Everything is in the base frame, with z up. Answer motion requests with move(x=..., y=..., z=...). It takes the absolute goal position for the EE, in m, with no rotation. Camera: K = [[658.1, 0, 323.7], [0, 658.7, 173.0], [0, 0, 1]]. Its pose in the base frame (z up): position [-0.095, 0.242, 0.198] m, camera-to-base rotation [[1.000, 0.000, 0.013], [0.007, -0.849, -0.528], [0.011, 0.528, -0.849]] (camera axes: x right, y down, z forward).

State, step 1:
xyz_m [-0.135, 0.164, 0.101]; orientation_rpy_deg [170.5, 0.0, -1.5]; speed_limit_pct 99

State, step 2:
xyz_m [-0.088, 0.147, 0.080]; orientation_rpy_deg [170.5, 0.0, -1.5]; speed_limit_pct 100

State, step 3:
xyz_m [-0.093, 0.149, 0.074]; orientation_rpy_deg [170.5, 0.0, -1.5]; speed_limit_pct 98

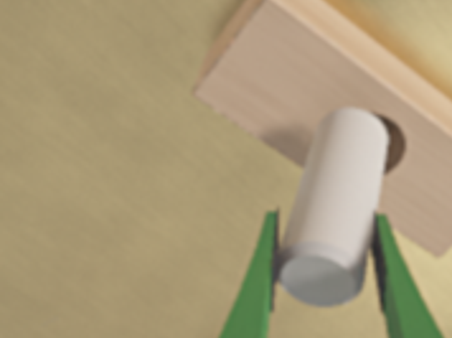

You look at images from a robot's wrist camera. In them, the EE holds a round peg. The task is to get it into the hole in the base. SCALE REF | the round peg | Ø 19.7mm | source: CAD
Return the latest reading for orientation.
[170.5, 0.0, -1.5]

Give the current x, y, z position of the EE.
[-0.093, 0.149, 0.074]
